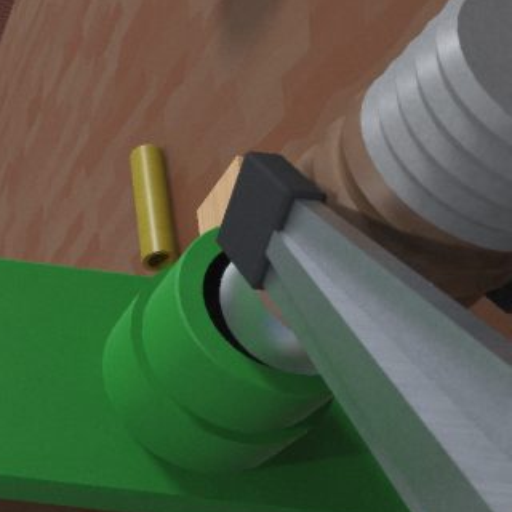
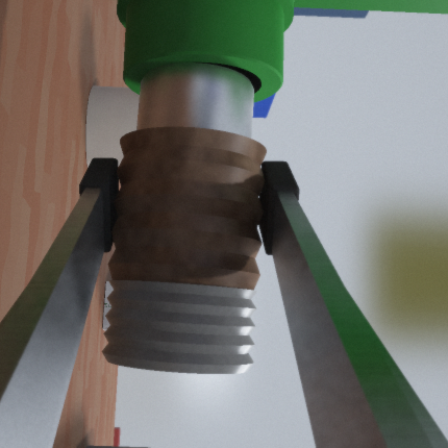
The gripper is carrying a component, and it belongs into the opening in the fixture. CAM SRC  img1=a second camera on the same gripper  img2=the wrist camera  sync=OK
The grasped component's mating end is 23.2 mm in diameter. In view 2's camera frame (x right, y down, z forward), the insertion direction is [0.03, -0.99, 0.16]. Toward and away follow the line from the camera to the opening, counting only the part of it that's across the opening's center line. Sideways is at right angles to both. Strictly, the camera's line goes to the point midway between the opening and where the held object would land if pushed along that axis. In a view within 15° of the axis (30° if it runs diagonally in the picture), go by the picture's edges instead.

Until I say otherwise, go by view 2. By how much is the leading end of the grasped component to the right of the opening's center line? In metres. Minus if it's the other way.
-0.0010
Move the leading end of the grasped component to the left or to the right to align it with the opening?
Right
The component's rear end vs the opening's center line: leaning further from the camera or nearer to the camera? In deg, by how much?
1 degree nearer
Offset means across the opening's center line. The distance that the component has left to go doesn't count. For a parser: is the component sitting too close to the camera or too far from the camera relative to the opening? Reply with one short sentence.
It is too close to the camera.
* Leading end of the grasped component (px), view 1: [286, 312]
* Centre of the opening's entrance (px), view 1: [276, 304]
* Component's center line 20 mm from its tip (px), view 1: [365, 244]
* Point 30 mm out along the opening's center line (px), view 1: [390, 190]
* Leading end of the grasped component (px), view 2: [197, 84]
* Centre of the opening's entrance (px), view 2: [202, 84]
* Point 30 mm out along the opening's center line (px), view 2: [198, 228]
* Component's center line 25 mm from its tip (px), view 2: [188, 204]
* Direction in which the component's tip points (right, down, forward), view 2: [0.07, -0.98, 0.18]
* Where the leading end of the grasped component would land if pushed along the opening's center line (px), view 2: [197, 81]
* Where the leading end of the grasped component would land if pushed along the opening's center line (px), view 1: [284, 314]
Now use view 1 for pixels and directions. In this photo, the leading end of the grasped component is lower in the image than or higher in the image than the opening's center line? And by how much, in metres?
0.0020 m lower
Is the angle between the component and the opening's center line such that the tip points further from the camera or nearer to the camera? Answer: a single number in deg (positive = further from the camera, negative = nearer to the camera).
-1
